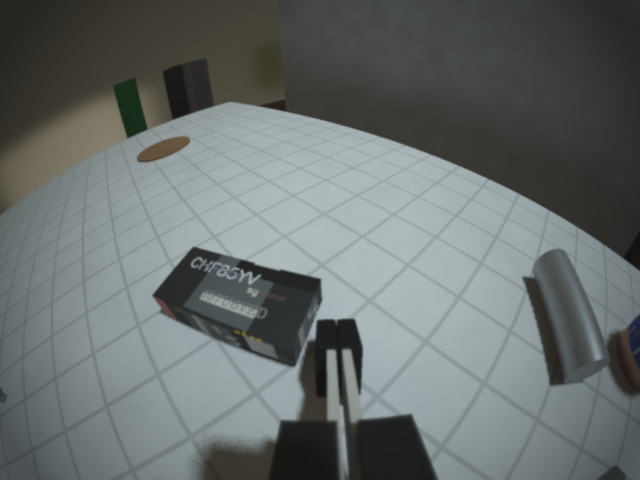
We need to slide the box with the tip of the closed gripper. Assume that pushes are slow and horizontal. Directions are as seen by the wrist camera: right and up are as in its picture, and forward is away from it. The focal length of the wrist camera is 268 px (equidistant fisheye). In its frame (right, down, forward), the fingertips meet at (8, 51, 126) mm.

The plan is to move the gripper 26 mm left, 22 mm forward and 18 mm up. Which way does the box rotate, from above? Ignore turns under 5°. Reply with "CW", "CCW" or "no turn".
CCW
